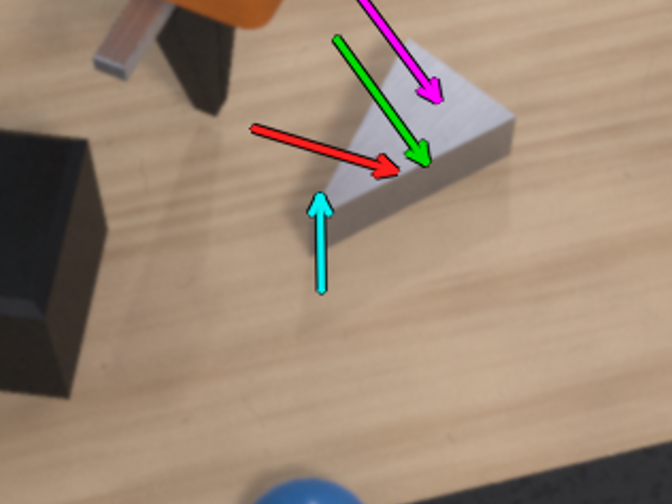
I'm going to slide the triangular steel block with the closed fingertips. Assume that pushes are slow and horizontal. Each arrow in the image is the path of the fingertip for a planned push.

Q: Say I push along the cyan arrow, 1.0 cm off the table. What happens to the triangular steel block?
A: It slides, and turns clockwise by about 25° (seen from above).
